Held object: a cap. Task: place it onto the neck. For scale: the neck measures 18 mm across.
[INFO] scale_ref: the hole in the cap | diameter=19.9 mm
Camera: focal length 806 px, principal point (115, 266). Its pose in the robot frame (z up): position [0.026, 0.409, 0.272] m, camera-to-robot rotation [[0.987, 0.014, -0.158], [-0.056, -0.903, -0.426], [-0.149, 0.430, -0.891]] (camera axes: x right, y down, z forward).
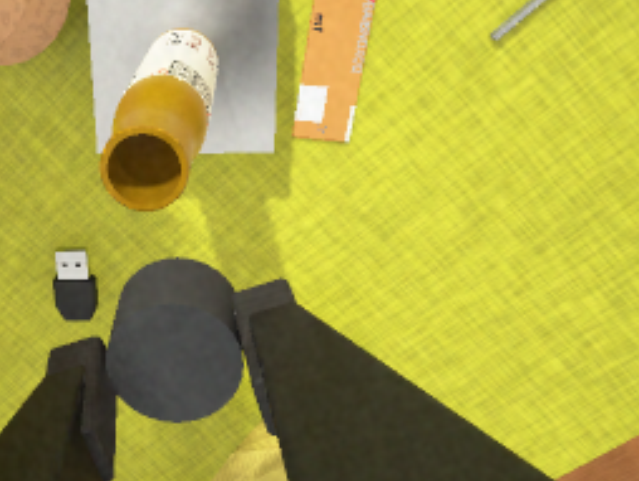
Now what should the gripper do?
Move the cap 13.5 mm to the left and 24.9 mm toward the viewer. Then guide it straight on.
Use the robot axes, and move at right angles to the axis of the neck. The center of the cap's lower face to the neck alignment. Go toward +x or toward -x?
-x
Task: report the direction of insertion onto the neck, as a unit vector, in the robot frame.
[0.00, 0.00, -1.00]
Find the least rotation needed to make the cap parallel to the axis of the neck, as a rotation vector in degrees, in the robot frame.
[1, -2, 0]
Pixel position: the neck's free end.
(143, 170)
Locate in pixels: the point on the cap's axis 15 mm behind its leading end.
(175, 350)
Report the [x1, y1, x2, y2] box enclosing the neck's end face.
[99, 126, 189, 211]
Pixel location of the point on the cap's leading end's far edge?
(165, 363)
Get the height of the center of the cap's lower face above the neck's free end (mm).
8.5
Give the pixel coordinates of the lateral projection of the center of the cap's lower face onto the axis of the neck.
(138, 184)
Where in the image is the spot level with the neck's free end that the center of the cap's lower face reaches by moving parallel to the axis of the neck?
(181, 293)
